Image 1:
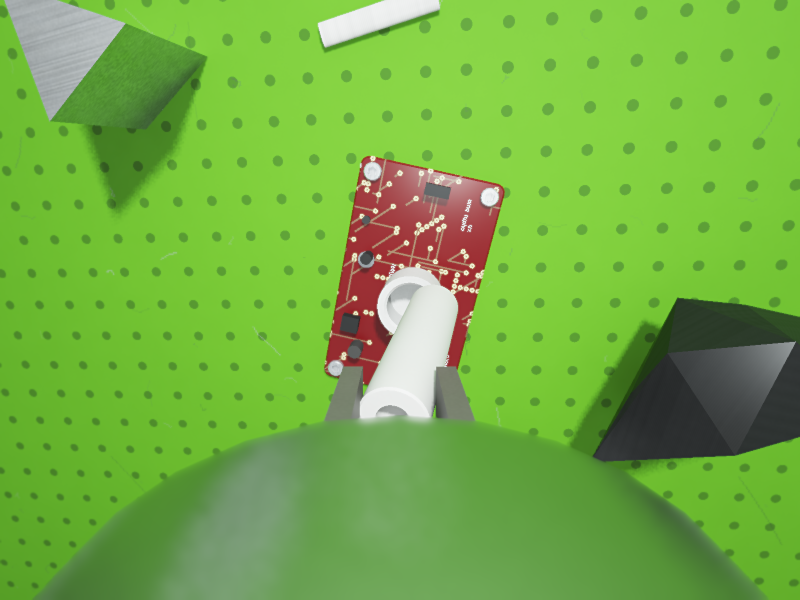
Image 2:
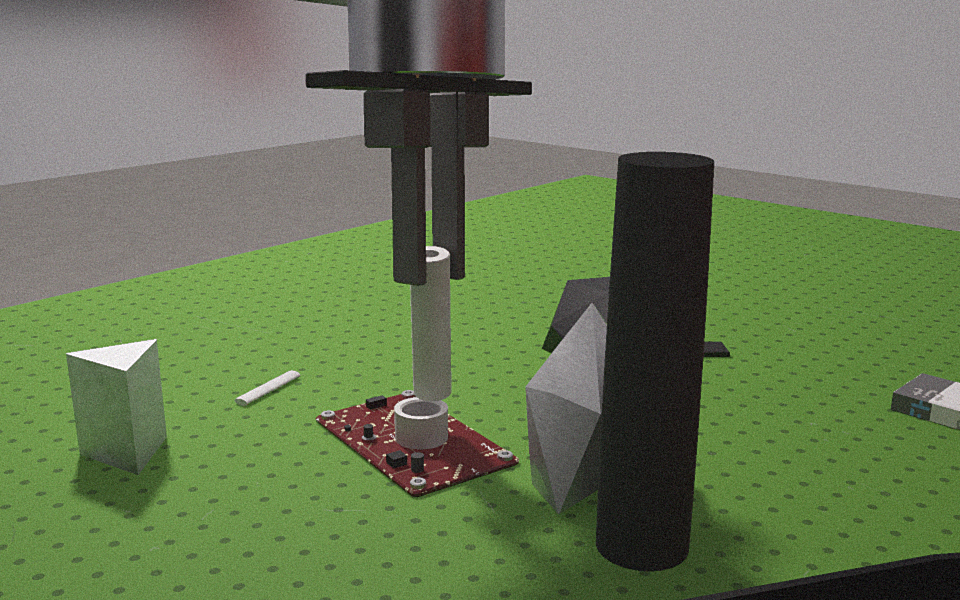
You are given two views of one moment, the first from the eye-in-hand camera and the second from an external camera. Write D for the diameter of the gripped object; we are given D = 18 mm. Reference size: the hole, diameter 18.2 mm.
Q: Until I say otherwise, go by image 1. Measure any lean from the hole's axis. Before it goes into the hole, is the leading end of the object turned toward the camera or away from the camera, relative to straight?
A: toward
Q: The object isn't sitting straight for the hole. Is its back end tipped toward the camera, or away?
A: Away
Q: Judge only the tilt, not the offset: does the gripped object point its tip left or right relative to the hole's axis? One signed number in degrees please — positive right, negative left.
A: +5
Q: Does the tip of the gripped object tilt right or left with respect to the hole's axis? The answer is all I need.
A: Right
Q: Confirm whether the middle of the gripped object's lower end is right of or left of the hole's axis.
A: Right
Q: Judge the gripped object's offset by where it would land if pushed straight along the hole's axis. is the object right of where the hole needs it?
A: yes
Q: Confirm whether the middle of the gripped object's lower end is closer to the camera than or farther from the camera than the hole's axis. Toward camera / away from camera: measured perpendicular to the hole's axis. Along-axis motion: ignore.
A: Closer
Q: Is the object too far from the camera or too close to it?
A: Too close to the camera, by 4 mm.
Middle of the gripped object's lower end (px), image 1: (433, 307)
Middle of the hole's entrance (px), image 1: (409, 307)
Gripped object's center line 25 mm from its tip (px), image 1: (423, 336)
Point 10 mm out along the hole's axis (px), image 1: (407, 316)
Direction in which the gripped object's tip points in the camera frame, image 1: [0.20, -0.36, 0.91]
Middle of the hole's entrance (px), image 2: (421, 407)
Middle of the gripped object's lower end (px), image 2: (432, 391)
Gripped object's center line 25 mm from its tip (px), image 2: (431, 344)
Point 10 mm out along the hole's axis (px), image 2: (420, 387)
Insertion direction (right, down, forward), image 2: [-0.01, 0.95, 0.31]
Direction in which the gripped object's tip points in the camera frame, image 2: [-0.01, 0.90, 0.44]
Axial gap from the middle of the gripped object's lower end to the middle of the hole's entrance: 5 mm
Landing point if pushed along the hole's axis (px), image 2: (432, 400)
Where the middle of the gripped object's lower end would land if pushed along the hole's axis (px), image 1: (434, 303)
